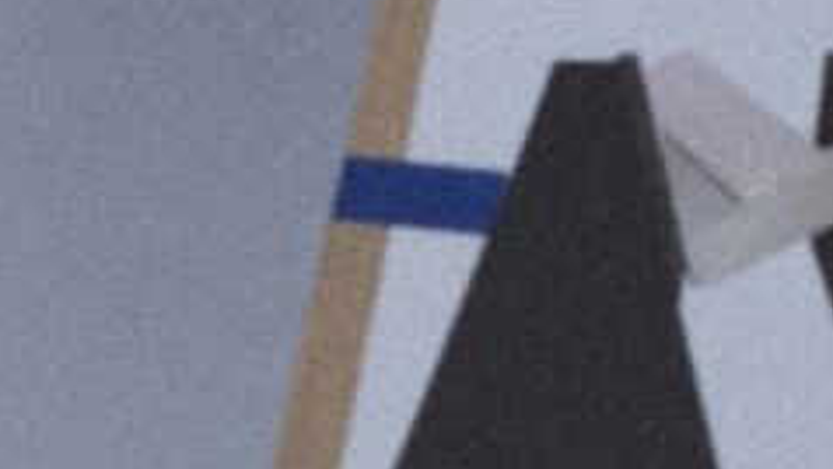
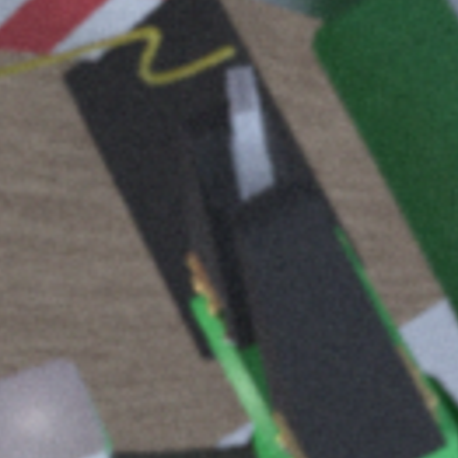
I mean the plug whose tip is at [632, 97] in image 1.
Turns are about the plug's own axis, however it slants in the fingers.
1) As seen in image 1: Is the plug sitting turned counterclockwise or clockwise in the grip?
Counterclockwise
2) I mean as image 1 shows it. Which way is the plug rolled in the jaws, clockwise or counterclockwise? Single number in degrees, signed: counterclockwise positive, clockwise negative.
21
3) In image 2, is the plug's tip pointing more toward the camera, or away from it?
Toward
